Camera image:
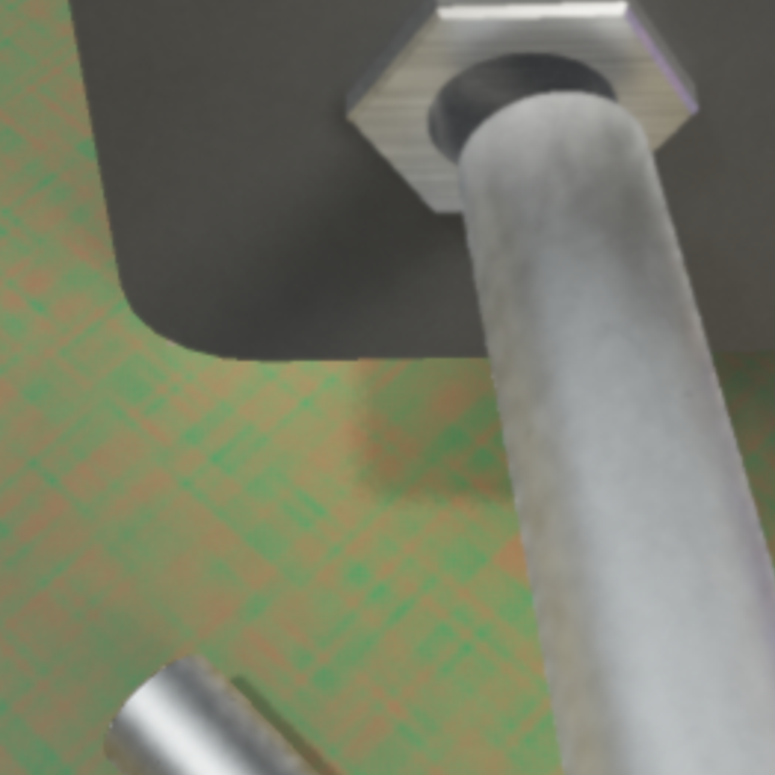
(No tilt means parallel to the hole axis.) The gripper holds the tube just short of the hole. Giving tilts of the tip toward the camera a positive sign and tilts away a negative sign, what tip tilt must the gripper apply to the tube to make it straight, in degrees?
+8°
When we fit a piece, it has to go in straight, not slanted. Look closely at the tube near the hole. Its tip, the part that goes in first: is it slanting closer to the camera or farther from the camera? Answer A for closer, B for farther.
B
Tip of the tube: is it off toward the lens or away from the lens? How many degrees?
Away from the lens, 8°
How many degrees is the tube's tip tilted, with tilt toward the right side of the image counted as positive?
-5°
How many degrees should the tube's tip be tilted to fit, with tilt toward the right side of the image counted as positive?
5°
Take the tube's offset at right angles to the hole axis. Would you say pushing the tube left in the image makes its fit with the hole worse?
No
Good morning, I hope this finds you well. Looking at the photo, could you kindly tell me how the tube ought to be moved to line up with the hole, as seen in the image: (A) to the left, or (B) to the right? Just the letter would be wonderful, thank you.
A
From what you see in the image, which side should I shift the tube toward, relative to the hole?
The left
